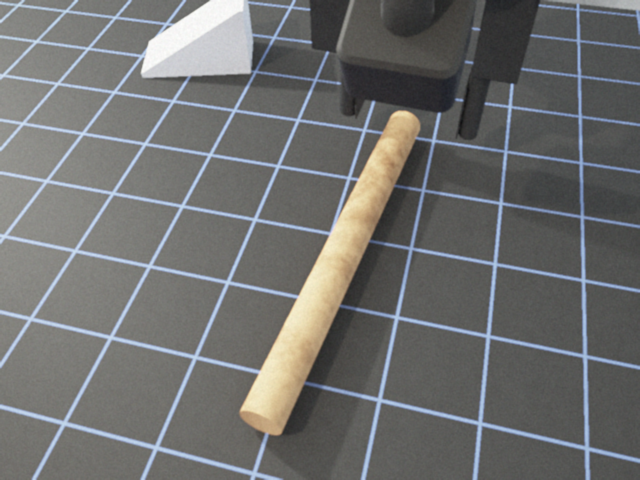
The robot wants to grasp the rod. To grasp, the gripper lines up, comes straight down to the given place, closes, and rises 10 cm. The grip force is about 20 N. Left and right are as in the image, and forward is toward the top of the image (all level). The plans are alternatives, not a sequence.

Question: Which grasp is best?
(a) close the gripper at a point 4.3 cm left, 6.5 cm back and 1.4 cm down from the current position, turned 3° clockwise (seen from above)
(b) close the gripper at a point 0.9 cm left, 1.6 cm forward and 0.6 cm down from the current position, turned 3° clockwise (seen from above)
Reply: (a)
